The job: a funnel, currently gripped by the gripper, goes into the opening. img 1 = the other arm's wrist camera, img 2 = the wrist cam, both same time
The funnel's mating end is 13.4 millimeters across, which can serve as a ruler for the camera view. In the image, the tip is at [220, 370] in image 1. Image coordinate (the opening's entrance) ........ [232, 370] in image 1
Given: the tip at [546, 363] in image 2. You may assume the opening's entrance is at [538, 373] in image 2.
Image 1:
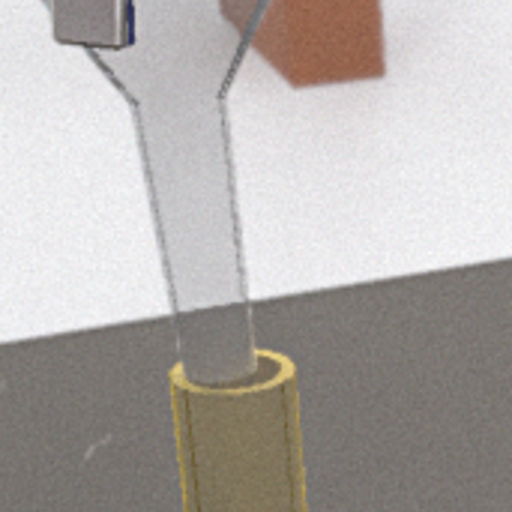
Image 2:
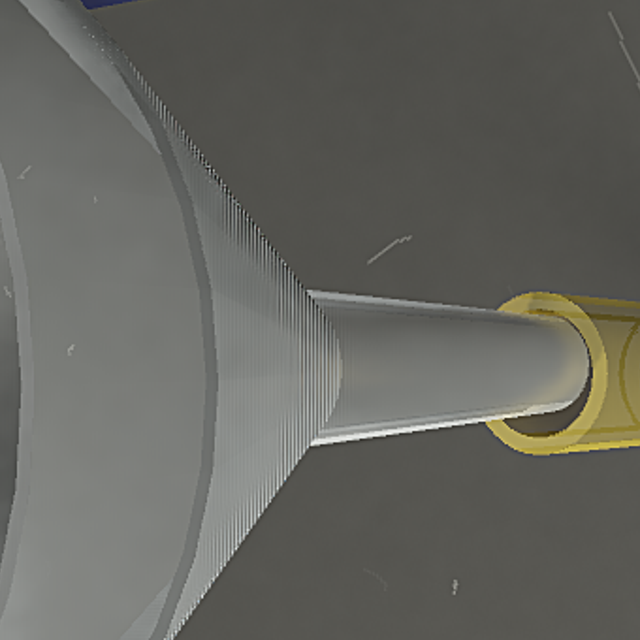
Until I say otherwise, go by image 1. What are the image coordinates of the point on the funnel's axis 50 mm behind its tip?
[166, 25]
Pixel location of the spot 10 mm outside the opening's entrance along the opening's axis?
[226, 306]
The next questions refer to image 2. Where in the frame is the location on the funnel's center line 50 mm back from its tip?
[172, 370]
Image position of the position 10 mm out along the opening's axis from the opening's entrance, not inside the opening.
[479, 373]
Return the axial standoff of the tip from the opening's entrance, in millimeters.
0.5 mm
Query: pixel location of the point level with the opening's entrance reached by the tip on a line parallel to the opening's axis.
[549, 363]
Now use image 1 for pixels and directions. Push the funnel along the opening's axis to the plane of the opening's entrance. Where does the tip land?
[220, 373]
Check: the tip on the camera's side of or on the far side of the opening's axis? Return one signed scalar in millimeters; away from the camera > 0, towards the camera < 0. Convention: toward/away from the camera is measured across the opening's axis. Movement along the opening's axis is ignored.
-0.5
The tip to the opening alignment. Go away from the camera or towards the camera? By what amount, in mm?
away, 0.5 mm
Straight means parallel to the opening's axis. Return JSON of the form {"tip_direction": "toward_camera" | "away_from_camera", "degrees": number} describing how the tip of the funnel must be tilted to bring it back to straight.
{"tip_direction": "away_from_camera", "degrees": 2}
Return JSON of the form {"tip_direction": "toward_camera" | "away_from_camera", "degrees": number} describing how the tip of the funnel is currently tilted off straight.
{"tip_direction": "toward_camera", "degrees": 2}
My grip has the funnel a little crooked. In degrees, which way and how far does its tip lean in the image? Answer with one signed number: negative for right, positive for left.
-3°
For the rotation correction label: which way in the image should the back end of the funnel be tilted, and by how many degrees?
Right, 3°
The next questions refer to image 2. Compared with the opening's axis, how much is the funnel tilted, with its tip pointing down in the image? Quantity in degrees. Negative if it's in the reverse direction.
-1
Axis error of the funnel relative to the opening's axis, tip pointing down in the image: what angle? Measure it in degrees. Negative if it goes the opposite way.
-1
